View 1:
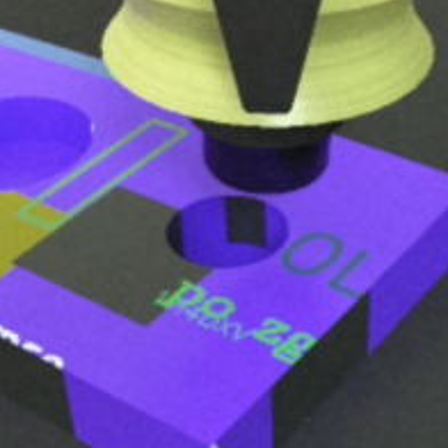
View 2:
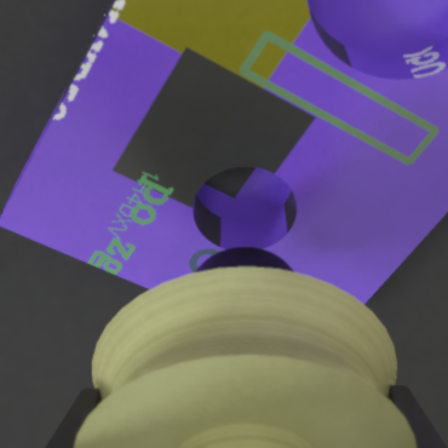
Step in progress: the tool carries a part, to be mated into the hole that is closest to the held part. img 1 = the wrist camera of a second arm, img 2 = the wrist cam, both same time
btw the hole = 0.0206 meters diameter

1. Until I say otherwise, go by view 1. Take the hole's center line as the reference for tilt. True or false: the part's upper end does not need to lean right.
true
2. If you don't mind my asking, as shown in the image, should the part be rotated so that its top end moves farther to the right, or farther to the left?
Its top end should move 2° farther to the left.
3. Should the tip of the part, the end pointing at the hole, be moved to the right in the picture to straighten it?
Yes
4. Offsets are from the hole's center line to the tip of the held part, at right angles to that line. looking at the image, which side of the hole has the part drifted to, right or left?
right
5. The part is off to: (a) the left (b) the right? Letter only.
b
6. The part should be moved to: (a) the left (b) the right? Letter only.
a
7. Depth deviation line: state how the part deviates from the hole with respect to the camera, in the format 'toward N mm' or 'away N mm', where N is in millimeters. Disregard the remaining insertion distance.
toward 1.1 mm
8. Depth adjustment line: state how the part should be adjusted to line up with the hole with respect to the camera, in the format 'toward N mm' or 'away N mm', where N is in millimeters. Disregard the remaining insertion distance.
away 1.1 mm
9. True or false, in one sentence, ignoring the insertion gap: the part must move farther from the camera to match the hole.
True, it must move farther from the camera.
